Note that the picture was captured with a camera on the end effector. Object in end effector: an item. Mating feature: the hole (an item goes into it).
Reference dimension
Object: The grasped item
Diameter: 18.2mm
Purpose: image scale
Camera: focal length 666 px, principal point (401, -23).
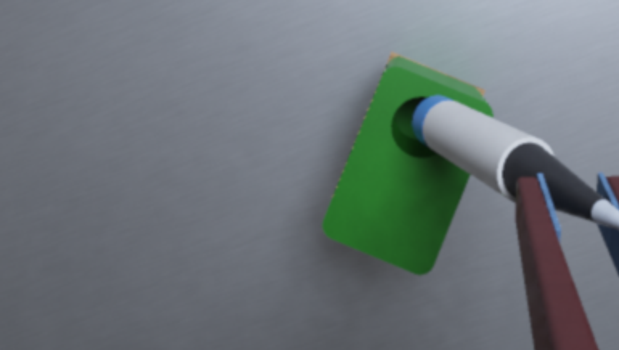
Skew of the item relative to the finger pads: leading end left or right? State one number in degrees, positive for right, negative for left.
-21
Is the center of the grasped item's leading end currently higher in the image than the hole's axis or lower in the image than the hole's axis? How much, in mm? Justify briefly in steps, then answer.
Leading end at (435, 120), hole at (421, 127)
Gap along the axis ≈ 11.8 mm
Pushed straight in, it lands at (434, 114)
Its miss has a component of 12.5 px toward the top of the picture
Scale that way ≈ 2.66 px/mm
Offset = 12.5 / 2.66 = 4.7 mm
So: 4.7 mm higher
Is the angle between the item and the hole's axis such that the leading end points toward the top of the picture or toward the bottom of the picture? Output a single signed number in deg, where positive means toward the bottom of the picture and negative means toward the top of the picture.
-3
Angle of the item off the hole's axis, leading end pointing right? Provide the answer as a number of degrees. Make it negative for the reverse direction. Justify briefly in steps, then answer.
Leading end at (435, 120)
50 mm back along its center line: (503, 157)
If it were straight, that would be at (440, 151)
The difference has a component of 64.0 px right
At about 3.48 px/mm, that's 64.0 / 3.48 = 18.4 mm
Its tail end leans asin(18.4 / 50) = 22° that way, so its leading end points left
So: -22
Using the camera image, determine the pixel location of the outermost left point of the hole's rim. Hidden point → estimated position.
(391, 127)
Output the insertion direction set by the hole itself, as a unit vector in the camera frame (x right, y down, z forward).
[0.02, 0.04, 1.00]
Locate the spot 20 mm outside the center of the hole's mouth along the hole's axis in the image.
(422, 138)
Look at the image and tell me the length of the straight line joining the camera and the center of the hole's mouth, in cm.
25.8 cm
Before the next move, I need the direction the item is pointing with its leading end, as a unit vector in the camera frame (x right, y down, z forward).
[-0.35, -0.02, 0.94]
